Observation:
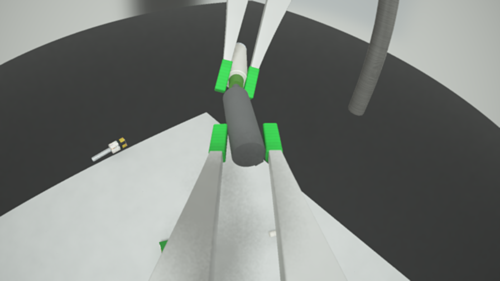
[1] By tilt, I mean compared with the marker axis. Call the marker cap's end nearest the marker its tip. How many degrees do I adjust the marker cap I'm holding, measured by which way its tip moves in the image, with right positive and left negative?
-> 9°

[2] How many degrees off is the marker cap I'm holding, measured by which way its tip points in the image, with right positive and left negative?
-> -9°

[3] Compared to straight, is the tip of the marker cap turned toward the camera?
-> Yes
